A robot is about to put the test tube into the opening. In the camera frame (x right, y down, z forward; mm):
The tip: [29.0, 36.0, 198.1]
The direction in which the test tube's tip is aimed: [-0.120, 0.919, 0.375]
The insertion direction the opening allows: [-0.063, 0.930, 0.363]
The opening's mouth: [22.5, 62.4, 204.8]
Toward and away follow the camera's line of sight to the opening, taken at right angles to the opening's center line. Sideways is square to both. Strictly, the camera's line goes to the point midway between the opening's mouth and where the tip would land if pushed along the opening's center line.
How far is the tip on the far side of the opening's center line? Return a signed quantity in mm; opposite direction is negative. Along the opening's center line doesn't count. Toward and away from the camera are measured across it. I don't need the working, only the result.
+4.2
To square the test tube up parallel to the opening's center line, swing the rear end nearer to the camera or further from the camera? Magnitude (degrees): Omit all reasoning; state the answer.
0 degrees
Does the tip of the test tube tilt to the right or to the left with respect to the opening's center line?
Left
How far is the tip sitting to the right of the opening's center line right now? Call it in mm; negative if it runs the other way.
+4.1
